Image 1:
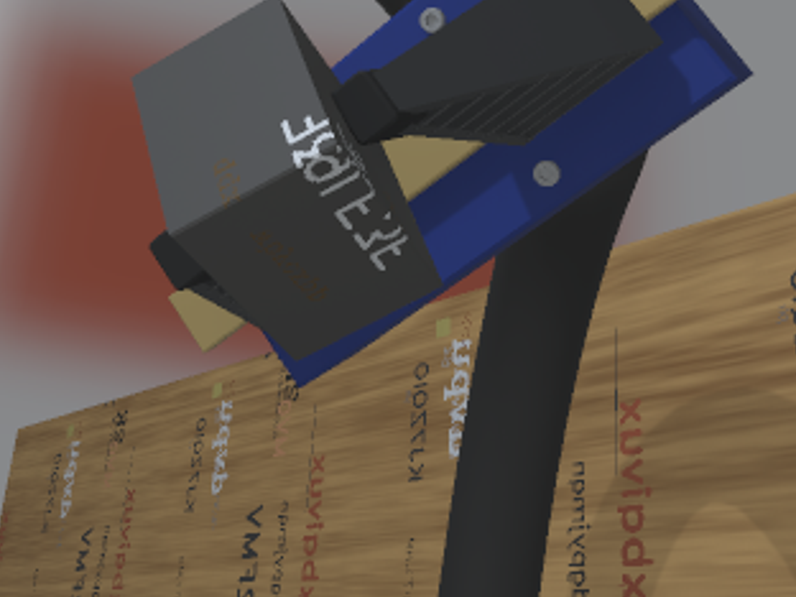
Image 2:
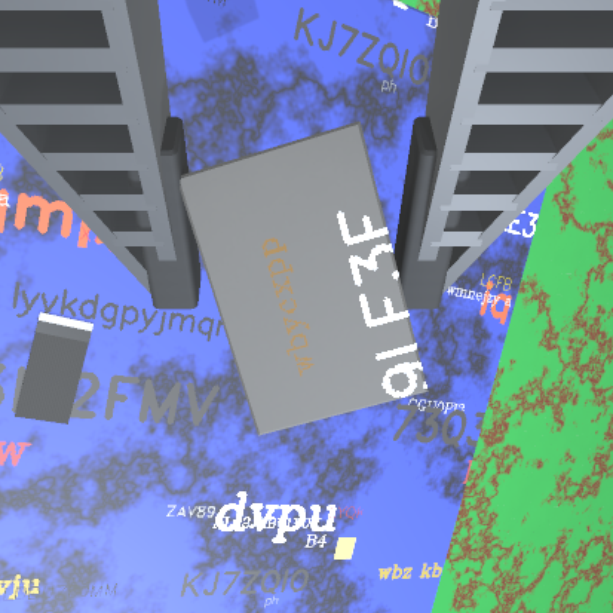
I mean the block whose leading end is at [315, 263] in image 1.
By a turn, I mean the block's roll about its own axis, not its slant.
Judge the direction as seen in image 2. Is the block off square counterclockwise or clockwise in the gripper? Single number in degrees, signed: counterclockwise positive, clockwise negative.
16
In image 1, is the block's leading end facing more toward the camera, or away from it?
Toward
